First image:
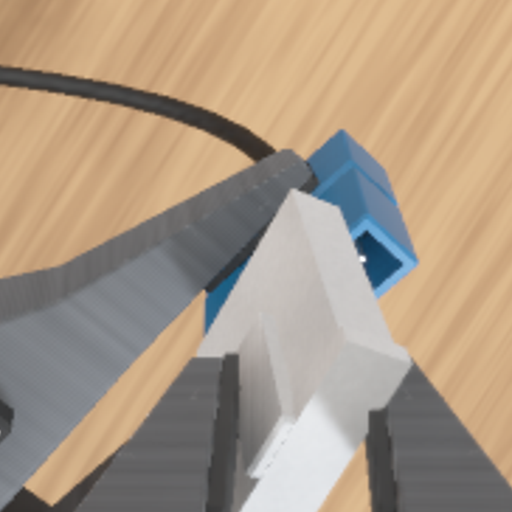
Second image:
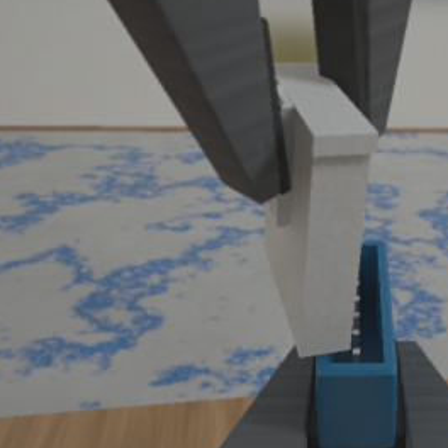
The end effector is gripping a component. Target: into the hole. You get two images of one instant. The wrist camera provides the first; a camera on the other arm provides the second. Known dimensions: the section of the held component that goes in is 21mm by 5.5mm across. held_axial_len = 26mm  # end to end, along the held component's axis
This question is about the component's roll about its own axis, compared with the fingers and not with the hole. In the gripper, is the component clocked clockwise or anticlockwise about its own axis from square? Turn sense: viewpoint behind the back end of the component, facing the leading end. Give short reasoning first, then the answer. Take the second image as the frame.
Across its leading end, its midline runs from [279, 297] to [324, 292]
Square in the fingers, that would run from [284, 304] to [318, 285]
So it's rolled about 29° clockwise
So: Clockwise
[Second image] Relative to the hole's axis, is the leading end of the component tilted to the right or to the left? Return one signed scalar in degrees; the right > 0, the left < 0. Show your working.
Leading end at [302, 294]
20 mm back along its center line: [312, 142]
If it were straight, that would be at [294, 144]
The difference has a component of 17.4 px to the right
At about 9.37 px/mm, that's 17.4 / 9.37 = 1.9 mm
Its back end leans asin(1.9 / 20) = 5° that way, so its leading end points to the left
So: -5
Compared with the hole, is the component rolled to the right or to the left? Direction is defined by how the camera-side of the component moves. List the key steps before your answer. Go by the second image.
Across its leading end, its midline runs from [279, 297] to [324, 292]
Matched to the hole, that would run from [279, 293] to [324, 296]
So it's rolled about 18° to the right
So: Right
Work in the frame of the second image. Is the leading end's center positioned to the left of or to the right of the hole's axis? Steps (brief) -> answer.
Leading end at [302, 294], hole at [356, 296]
Gap along the axis ≈ 0.5 mm
Pushed straight in, it lands at [302, 298]
Its miss has a component of 53.9 px to the left
Scale that way ≈ 8.27 px/mm
Offset = 53.9 / 8.27 = 6.5 mm
So: Left
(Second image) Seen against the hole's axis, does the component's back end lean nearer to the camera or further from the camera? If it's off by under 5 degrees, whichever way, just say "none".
none
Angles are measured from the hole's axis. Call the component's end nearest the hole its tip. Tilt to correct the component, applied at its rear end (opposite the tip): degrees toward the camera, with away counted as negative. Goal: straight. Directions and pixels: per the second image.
2°
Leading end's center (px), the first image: [266, 279]
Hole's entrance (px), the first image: [310, 312]
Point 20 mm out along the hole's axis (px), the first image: [330, 444]
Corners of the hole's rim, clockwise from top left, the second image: [334, 245], [377, 245], [384, 362], [328, 363]
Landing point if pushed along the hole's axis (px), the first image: [265, 276]
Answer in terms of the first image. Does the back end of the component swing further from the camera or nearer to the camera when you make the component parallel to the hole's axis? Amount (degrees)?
Nearer, 3 degrees
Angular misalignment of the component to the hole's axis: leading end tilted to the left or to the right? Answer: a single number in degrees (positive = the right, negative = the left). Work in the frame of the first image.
-5
